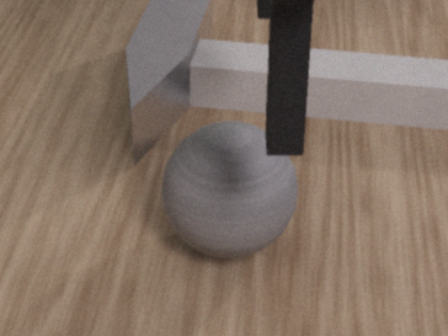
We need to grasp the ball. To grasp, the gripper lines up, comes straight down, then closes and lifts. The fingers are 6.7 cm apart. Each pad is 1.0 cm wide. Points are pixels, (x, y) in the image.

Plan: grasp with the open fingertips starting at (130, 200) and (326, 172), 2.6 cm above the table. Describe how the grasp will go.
It's held firmly, and lifts cleanly.
